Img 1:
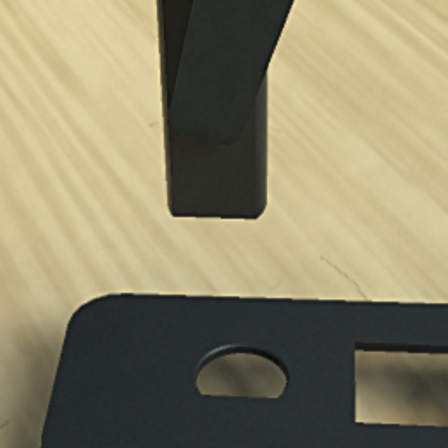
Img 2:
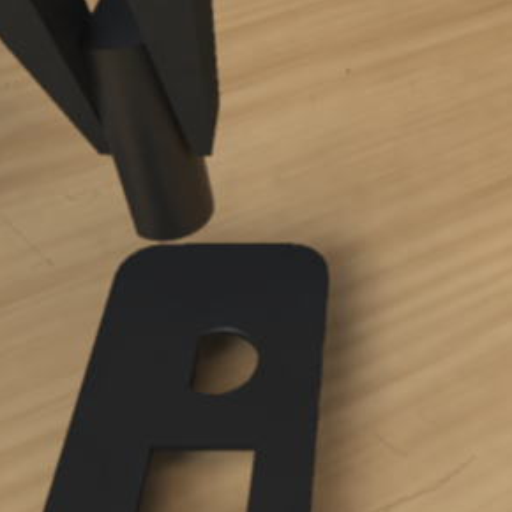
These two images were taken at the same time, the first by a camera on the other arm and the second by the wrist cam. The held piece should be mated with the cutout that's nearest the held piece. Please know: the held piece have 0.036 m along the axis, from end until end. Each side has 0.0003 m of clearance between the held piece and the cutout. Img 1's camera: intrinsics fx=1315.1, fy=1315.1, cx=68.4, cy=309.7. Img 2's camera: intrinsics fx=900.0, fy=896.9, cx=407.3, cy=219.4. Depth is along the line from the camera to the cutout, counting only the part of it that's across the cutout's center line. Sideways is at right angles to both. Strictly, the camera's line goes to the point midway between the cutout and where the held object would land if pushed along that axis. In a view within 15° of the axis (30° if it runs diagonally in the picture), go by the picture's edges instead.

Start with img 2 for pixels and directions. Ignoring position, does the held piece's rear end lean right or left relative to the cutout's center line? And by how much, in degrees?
0°
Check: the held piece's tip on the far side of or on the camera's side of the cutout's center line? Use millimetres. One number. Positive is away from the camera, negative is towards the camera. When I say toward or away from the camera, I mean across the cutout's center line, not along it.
3.7
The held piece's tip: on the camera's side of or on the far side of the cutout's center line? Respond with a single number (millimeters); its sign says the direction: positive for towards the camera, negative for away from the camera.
-3.7
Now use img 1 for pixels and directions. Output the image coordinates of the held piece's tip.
(216, 200)
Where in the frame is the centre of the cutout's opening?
(241, 375)
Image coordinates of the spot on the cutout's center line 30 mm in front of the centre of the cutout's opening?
(239, 229)
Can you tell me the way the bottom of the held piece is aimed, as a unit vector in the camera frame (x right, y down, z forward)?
[0.09, 0.75, 0.66]
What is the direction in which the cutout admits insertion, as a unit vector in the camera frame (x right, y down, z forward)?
[0.09, 0.75, 0.66]
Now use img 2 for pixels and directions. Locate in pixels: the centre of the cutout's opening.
(218, 360)
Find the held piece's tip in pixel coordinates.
(170, 209)
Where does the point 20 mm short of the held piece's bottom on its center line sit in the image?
(144, 112)
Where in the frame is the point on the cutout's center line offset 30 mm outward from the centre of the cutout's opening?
(189, 252)
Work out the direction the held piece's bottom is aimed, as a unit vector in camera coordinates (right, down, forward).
[0.00, 0.70, 0.71]
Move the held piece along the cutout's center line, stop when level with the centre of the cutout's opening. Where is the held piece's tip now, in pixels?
(207, 347)
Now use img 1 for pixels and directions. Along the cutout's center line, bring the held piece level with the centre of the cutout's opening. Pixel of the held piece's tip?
(221, 385)
